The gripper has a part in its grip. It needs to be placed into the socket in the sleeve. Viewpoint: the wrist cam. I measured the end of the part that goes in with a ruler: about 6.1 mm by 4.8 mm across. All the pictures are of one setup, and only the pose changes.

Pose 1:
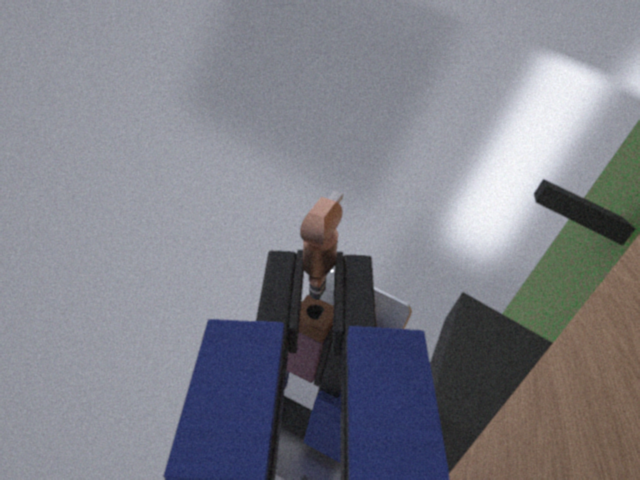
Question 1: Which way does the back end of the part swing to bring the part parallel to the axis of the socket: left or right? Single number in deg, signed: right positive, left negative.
6
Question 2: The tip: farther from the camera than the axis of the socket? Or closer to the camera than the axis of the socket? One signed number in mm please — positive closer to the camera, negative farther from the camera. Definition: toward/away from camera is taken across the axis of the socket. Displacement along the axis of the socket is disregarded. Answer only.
2.1
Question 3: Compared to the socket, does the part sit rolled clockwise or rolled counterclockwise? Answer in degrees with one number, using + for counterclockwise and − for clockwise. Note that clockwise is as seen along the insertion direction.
0
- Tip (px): [317, 293]
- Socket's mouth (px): [315, 312]

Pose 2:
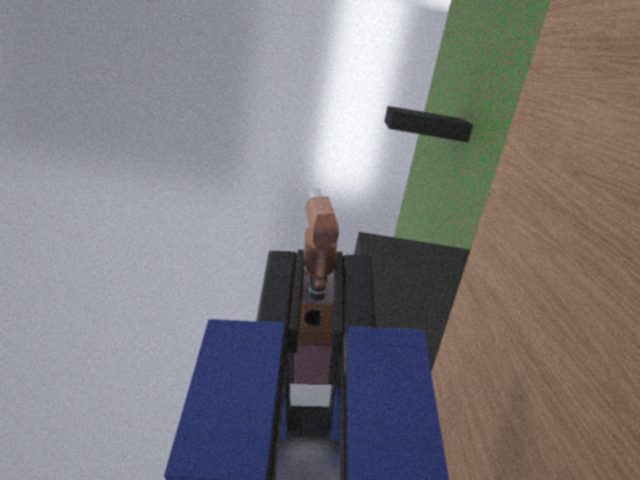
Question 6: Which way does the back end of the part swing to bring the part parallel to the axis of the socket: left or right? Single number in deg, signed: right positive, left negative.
0
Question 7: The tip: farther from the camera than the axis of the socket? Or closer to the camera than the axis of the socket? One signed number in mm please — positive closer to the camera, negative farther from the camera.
-3.3
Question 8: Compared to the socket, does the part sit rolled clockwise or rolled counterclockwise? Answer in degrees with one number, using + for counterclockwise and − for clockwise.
11
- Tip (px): [318, 294]
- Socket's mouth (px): [314, 317]

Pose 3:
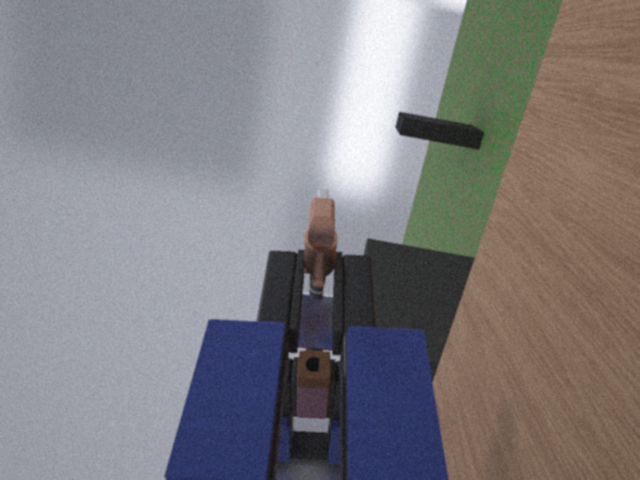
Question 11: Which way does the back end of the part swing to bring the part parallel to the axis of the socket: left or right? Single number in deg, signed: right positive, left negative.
0
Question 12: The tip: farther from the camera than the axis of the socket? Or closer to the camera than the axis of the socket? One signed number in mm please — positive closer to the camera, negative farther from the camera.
0.0
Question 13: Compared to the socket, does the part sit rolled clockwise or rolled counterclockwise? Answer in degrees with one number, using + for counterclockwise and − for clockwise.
0
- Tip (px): [318, 293]
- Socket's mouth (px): [314, 364]

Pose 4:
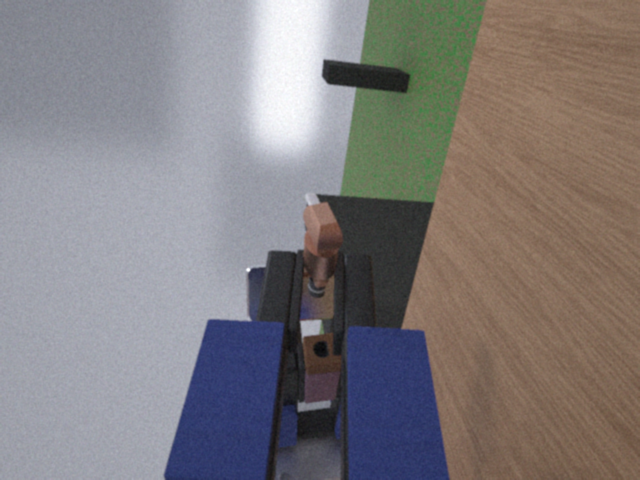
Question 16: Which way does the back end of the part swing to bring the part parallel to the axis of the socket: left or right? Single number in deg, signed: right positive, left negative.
0
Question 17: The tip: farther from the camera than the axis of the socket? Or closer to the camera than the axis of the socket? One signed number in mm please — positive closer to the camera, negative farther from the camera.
-6.6
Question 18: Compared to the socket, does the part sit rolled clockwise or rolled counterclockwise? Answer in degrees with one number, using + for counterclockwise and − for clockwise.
10
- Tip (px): [317, 291]
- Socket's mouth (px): [322, 349]

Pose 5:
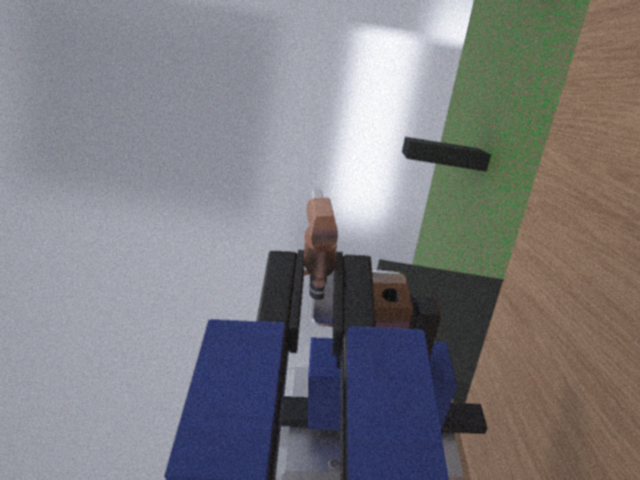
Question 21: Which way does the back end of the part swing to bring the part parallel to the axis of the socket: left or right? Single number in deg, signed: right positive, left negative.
-2
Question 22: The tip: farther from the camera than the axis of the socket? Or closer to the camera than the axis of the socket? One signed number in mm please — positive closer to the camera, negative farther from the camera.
7.1
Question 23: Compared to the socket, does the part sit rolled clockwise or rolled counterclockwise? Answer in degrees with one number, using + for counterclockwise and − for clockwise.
10
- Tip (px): [317, 293]
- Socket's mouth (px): [391, 295]

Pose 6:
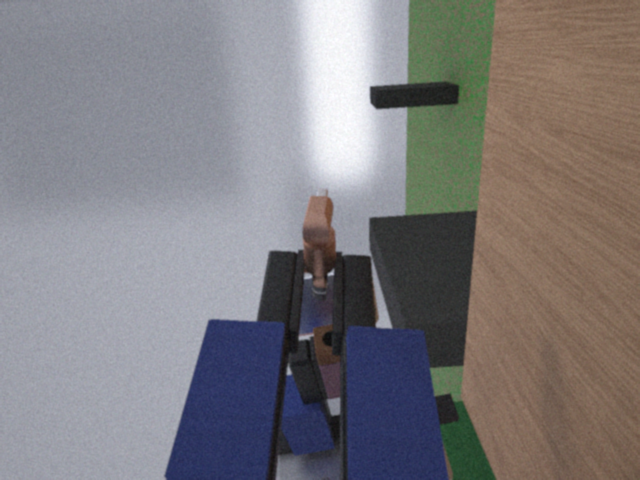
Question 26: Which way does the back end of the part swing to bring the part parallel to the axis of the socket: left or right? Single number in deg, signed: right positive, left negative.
-7
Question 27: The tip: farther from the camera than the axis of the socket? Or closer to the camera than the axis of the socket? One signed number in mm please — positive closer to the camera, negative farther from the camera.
-1.3
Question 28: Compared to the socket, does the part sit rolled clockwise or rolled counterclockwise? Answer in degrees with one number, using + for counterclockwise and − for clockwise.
-13
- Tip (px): [321, 294]
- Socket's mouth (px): [331, 338]
